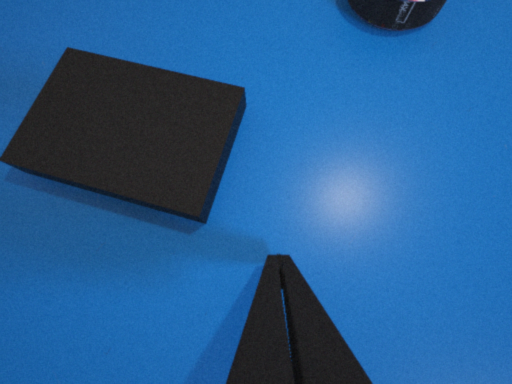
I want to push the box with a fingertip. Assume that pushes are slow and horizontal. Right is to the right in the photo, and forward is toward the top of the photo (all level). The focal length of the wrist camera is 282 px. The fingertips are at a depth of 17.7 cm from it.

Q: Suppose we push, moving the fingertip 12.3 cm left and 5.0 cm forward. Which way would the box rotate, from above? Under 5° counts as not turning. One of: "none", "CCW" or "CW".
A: none
